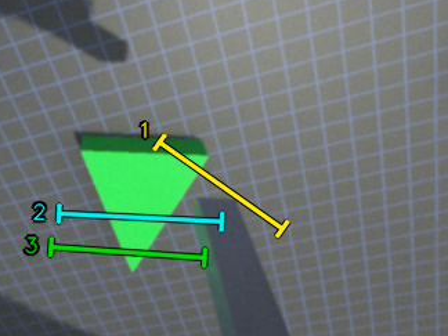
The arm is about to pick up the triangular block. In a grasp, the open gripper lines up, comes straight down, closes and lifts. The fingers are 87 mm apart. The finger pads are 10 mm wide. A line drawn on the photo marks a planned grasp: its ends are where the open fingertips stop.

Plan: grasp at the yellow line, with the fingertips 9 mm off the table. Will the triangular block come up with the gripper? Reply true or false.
false
